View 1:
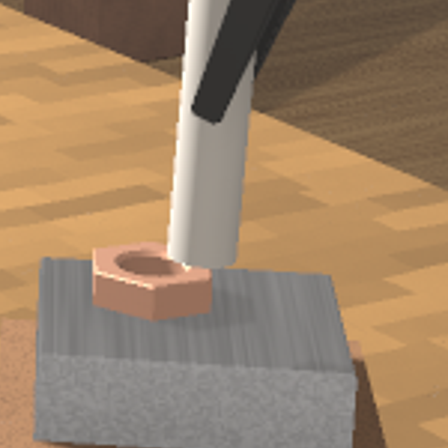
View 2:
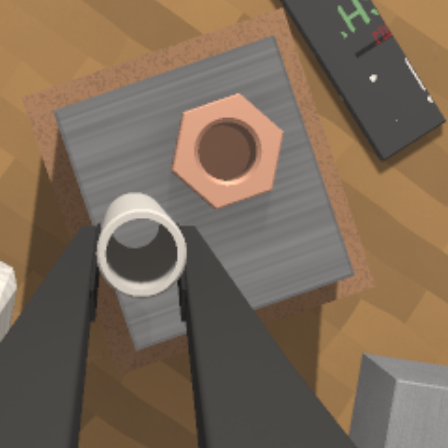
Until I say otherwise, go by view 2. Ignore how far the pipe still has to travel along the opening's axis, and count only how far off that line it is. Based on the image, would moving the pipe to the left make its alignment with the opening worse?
Yes
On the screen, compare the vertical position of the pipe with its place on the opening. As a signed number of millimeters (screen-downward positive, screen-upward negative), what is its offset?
+16.4 mm
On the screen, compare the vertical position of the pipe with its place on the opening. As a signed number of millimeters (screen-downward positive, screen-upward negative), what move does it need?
-16.4 mm
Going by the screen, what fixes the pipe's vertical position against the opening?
Bring it higher
